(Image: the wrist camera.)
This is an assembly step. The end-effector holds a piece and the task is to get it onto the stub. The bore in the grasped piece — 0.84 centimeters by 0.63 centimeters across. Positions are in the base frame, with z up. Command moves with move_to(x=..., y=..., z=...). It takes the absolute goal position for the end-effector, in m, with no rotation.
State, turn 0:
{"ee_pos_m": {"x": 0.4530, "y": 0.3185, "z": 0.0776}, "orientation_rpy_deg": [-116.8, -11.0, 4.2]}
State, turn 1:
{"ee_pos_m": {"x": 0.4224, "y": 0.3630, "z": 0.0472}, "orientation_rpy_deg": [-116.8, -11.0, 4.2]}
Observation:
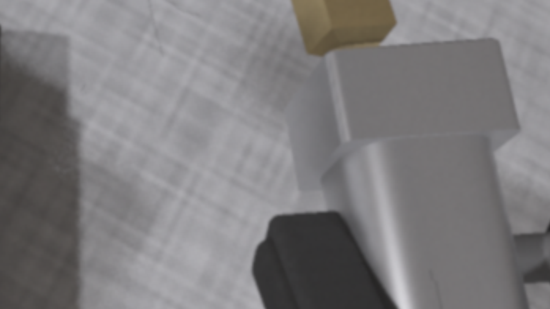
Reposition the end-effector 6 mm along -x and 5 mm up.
move_to(x=0.4164, y=0.3630, z=0.0522)

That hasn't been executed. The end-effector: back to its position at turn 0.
move_to(x=0.4530, y=0.3185, z=0.0776)
